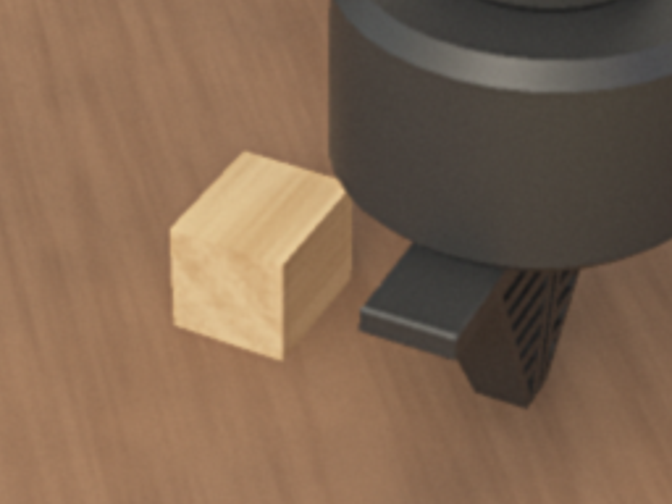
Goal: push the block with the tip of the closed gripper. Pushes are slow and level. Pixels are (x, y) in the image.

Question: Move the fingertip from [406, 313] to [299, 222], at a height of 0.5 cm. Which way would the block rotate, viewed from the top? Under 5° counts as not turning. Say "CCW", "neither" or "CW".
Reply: CCW
